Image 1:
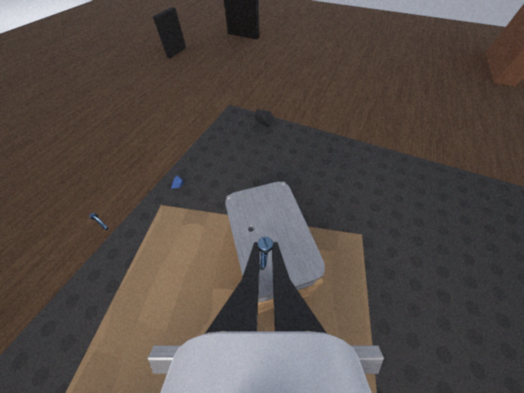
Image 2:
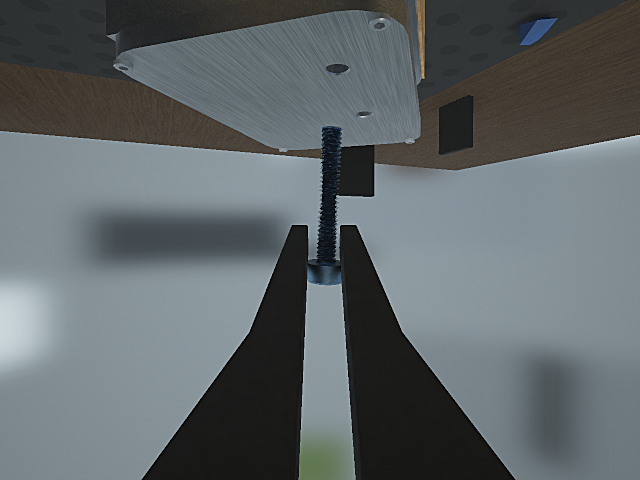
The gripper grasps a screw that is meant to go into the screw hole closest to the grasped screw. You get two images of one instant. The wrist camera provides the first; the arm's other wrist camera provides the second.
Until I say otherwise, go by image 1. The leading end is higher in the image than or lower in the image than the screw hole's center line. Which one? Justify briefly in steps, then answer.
Leading end at (263, 264), screw hole at (262, 266)
Gap along the axis ≈ 17.3 mm
Pushed straight in, it lands at (263, 269)
Its miss has a component of 3.2 px toward the bottom of the picture
Scale that way ≈ 1.04 px/mm
Offset = 3.2 / 1.04 = 3.1 mm
=> Lower

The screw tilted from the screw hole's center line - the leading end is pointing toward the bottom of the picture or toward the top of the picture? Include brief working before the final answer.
Leading end at (263, 264)
30 mm back along its center line: (264, 250)
If it were straight, that would be at (263, 253)
The difference has a component of 3.6 px toward the top of the picture
At about 1.23 px/mm, that's 3.6 / 1.23 = 2.9 mm
Its rear end leans asin(2.9 / 30) = 6° that way, so its leading end points toward the bottom of the picture
=> Down

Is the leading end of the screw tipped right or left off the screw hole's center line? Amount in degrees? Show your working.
Leading end at (263, 264)
30 mm back along its center line: (264, 250)
If it were straight, that would be at (263, 253)
The difference has a component of 1.6 px right
At about 1.25 px/mm, that's 1.6 / 1.25 = 1.3 mm
Its rear end leans asin(1.3 / 30) = 2° that way, so its leading end points left
=> 2° left

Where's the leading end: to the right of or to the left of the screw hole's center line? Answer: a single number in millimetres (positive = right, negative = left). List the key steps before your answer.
Leading end at (263, 264), screw hole at (262, 266)
Gap along the axis ≈ 17.3 mm
Pushed straight in, it lands at (263, 269)
Its miss has a component of 1.6 px right
Scale that way ≈ 1.02 px/mm
Offset = 1.6 / 1.02 = 1.6 mm
=> 1.6
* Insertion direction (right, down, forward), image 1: [0.00, 0.56, 0.83]
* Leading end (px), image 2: (332, 127)
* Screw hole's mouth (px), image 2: (337, 69)
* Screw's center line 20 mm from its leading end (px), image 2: (328, 200)
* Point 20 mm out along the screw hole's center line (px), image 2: (337, 140)
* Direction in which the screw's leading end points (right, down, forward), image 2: [0.04, -0.99, -0.13]
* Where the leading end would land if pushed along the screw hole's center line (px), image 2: (332, 64)

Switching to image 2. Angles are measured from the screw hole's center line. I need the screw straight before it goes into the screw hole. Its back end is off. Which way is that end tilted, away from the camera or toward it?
Away from the camera.

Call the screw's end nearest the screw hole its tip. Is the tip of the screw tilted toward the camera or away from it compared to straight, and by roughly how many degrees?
Toward the camera, 5°
